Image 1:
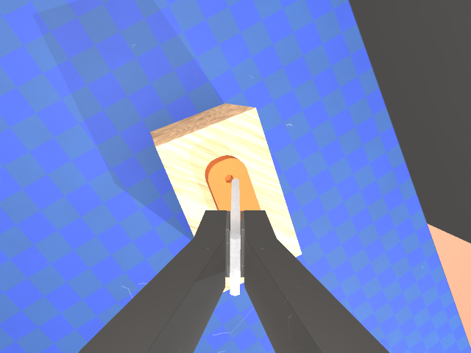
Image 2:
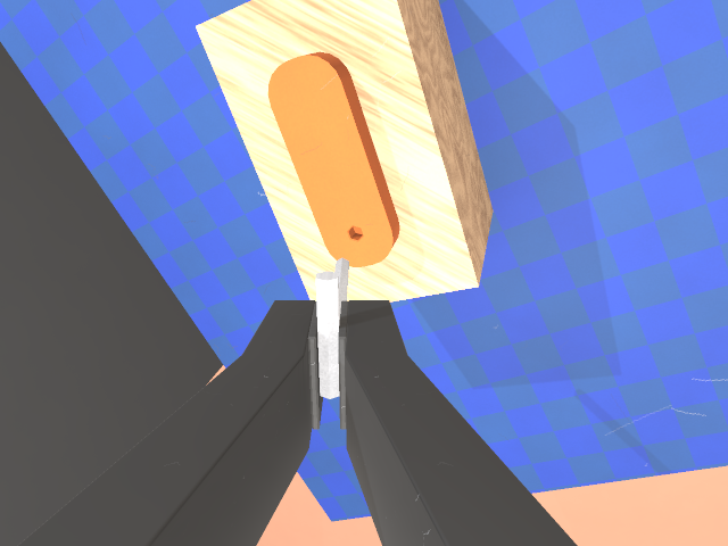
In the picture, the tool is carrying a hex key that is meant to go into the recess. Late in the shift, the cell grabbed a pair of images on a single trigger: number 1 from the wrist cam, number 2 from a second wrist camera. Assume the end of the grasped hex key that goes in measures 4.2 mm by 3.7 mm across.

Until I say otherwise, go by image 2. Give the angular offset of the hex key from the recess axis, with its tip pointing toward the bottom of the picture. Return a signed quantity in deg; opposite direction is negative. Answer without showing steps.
5.4
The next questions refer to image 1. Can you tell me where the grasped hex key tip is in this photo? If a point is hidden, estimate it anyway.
[235, 181]
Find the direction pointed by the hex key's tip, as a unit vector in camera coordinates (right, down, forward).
[0.00, -0.33, 0.94]
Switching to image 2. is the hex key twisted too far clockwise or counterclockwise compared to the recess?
clockwise
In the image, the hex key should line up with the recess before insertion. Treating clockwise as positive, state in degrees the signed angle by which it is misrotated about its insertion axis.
+19.0°
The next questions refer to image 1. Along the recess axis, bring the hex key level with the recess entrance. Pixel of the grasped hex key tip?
[227, 174]
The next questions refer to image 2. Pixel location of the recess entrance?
[355, 233]
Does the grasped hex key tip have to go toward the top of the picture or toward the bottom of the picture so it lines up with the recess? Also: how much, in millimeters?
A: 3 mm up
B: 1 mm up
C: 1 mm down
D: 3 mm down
A
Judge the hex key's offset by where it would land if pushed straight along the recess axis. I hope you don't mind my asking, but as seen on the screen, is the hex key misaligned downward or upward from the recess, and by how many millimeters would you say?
Downward, 3 mm
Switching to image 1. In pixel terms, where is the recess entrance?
[229, 178]
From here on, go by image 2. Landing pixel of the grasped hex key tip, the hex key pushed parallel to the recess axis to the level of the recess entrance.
[358, 242]
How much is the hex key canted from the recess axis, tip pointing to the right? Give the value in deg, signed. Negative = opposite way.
-15.8
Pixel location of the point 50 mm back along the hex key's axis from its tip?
[333, 354]
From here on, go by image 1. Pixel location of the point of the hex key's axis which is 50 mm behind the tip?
[235, 228]
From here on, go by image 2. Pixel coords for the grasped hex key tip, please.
[342, 264]
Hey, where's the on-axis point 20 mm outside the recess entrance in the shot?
[334, 261]
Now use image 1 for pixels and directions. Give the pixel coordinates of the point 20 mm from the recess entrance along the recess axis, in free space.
[239, 188]
